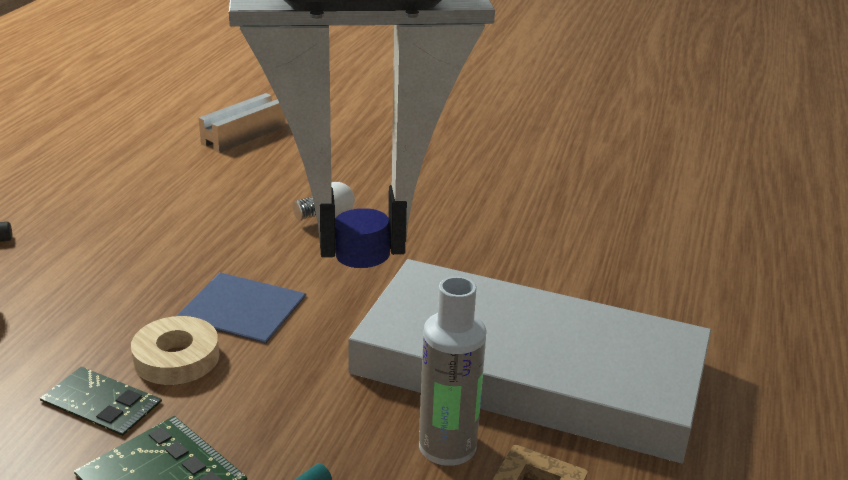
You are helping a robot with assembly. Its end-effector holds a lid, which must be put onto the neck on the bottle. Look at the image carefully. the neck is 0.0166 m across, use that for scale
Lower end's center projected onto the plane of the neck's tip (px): (362,294)
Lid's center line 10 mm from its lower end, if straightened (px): (363,234)
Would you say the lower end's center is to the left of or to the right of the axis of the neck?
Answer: Left
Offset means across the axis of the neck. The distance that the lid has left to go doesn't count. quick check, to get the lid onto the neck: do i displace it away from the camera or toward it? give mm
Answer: away from the camera, 8.5 mm
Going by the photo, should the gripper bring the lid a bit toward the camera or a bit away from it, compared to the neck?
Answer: A bit away from the camera, 8.5 mm.
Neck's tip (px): (457,286)
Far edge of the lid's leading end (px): (364,241)
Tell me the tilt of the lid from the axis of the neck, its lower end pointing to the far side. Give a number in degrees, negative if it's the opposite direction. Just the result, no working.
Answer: -2
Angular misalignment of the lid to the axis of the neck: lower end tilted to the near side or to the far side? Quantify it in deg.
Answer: 2° to the near side
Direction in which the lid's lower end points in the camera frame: [0.02, 0.87, 0.49]
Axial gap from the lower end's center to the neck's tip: 20.3 mm
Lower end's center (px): (363,254)
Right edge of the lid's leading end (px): (390,254)
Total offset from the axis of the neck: 42.3 mm
